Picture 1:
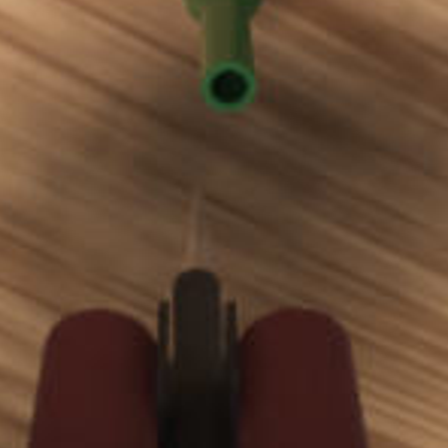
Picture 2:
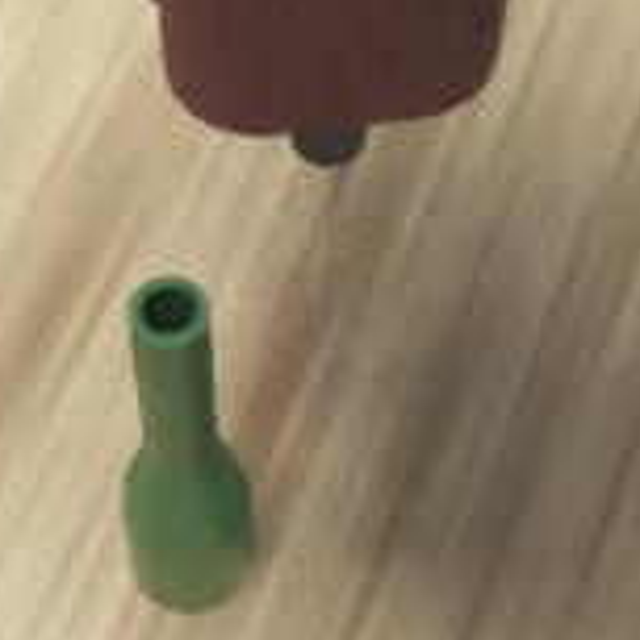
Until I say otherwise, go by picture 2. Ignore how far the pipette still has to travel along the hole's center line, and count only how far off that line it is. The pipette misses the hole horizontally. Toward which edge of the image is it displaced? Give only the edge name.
right
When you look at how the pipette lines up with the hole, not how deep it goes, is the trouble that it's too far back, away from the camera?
No
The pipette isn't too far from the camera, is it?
No, it isn't.
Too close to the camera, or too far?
Too close.
